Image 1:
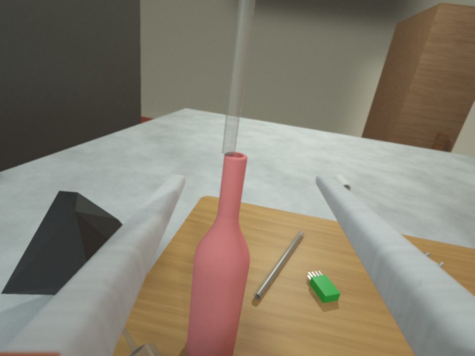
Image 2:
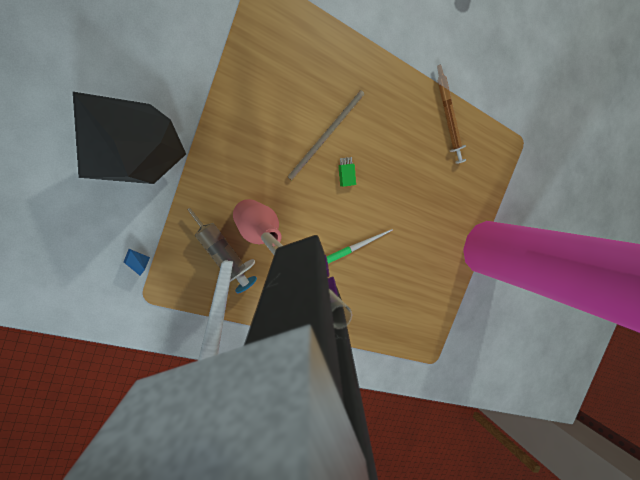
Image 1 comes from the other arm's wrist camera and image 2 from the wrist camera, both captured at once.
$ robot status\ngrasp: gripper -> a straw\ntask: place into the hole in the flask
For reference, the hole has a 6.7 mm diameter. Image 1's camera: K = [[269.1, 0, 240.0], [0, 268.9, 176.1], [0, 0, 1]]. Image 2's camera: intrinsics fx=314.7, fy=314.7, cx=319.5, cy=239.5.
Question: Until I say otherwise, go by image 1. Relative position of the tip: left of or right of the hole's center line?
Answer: Left
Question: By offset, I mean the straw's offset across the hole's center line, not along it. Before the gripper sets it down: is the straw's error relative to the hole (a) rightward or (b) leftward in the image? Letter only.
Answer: b
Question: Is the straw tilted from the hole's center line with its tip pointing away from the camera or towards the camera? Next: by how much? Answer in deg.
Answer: 0°
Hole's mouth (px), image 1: (236, 155)
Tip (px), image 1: (228, 153)
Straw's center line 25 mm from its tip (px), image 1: (235, 96)
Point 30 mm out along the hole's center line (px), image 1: (245, 87)
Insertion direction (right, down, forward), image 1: [-0.13, 0.91, 0.38]
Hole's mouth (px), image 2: (272, 237)
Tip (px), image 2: (266, 237)
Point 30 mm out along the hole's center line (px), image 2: (283, 247)
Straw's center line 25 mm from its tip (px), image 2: (274, 245)
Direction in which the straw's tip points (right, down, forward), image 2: [-0.31, -0.17, 0.93]
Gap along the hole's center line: 0.7 mm
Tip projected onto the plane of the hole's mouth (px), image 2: (266, 237)
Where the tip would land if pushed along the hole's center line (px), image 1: (228, 154)
